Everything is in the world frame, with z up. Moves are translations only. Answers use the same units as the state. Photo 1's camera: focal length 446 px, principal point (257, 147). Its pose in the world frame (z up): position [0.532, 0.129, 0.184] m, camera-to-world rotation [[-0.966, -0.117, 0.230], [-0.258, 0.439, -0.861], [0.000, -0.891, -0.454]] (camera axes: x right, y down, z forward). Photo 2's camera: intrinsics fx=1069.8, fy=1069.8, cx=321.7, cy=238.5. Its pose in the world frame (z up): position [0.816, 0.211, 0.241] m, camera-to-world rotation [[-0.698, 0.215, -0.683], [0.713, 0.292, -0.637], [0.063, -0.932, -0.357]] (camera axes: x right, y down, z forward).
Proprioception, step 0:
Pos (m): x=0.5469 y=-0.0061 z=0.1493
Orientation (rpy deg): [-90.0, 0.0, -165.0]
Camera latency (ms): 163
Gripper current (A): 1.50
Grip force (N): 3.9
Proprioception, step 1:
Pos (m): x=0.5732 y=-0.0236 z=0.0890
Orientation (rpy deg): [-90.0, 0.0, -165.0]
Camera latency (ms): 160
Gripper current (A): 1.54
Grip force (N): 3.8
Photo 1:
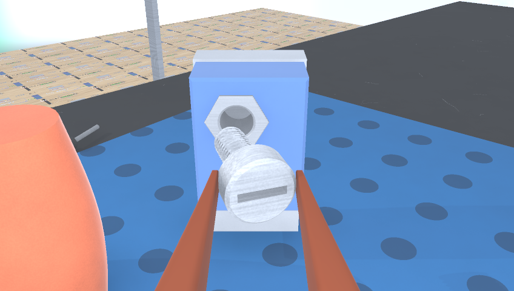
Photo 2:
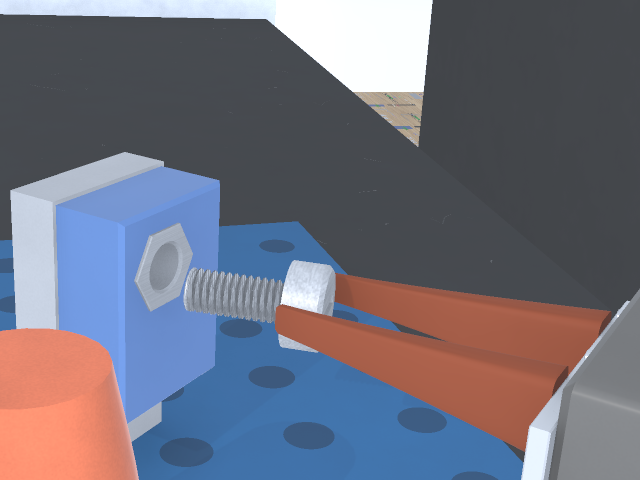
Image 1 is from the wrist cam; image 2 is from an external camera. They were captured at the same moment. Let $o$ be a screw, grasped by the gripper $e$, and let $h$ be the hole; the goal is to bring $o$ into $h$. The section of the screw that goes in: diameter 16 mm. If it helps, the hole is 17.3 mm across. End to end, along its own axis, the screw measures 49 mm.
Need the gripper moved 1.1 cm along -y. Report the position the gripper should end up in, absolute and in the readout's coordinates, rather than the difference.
x=0.5732 y=-0.0346 z=0.0890

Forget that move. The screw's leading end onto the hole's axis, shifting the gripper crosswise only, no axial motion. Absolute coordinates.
x=0.5702 y=-0.0244 z=0.0929

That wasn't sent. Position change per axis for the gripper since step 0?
x=0.0263 y=-0.0175 z=-0.0603

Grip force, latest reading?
3.8 N
